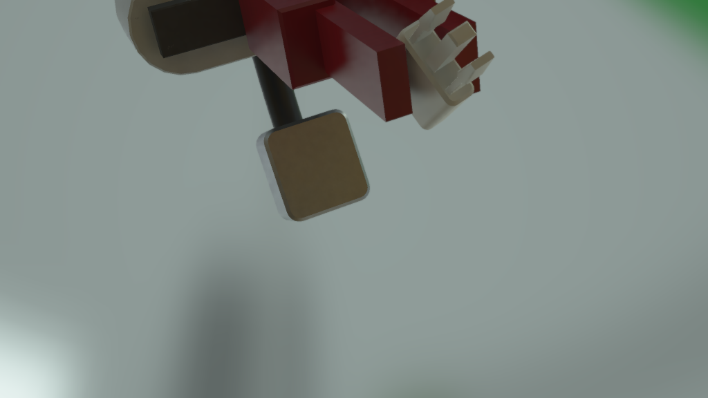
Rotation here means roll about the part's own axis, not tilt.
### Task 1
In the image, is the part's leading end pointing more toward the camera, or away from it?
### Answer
toward
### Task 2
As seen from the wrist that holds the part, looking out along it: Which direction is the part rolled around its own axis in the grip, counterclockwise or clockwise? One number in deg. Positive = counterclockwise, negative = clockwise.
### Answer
-14.7
